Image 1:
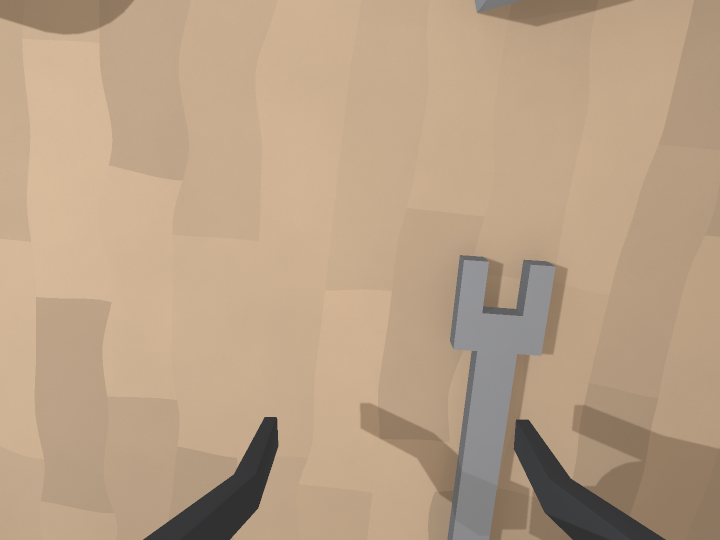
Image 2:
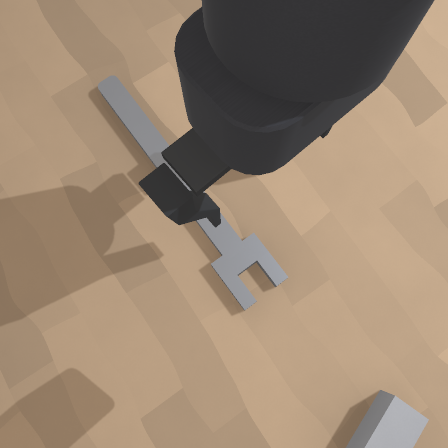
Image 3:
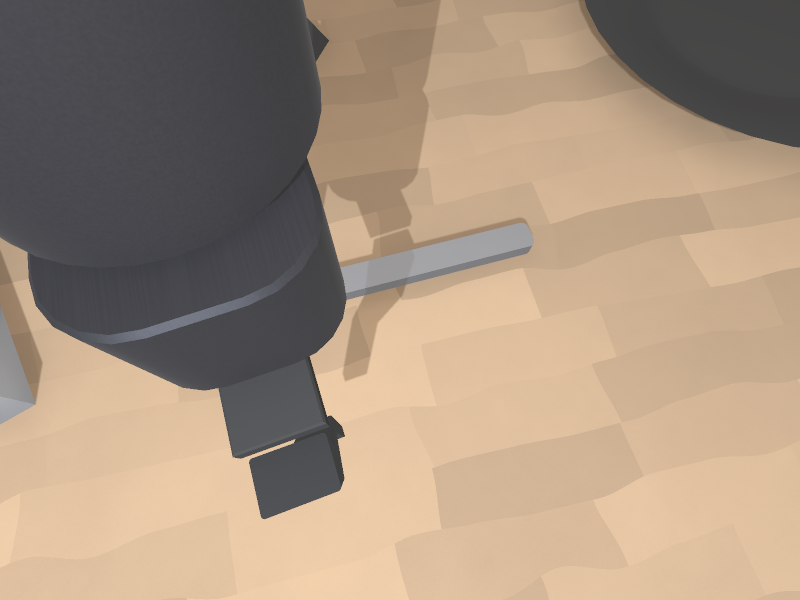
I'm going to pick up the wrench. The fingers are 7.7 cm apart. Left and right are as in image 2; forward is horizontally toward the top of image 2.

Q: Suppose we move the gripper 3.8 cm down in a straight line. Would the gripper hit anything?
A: Yes
